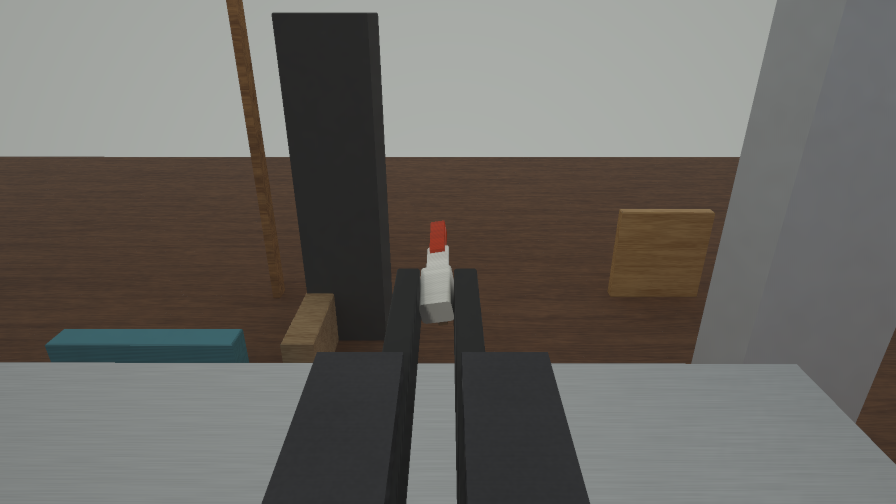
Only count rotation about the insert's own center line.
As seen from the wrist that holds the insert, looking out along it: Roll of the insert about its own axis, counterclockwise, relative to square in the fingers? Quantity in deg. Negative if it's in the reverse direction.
10
